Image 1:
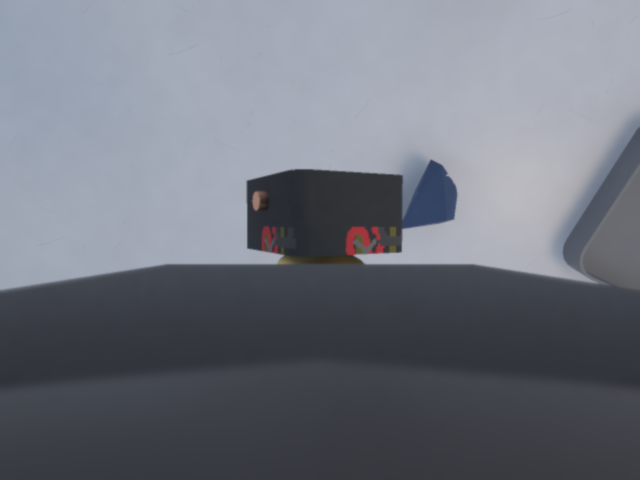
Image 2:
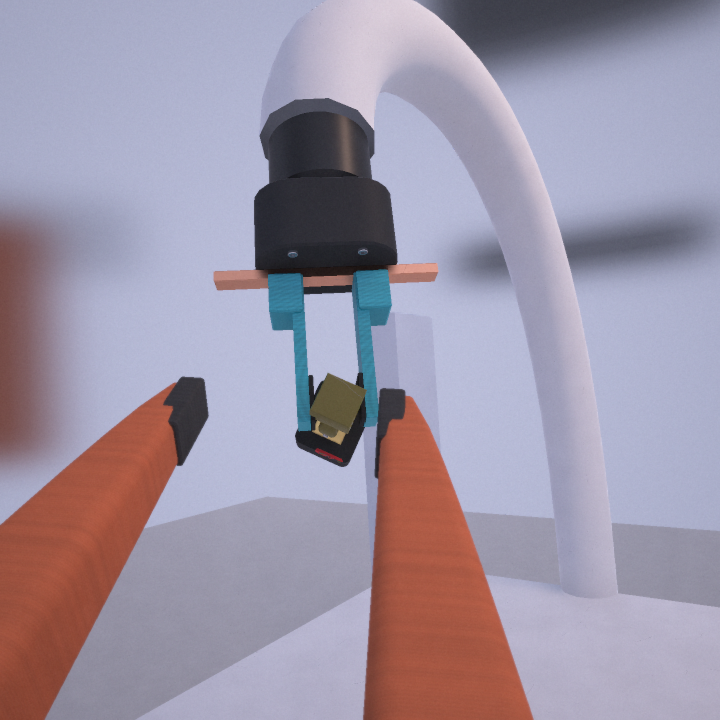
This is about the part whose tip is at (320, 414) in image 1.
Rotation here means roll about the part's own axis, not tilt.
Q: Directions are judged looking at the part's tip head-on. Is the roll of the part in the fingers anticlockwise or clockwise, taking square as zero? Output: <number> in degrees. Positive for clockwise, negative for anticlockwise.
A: 28

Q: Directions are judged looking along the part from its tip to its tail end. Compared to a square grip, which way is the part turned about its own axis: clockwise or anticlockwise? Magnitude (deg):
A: 28 degrees clockwise

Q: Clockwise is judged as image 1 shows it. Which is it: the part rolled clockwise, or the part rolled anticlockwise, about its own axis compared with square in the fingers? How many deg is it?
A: 28 degrees anticlockwise
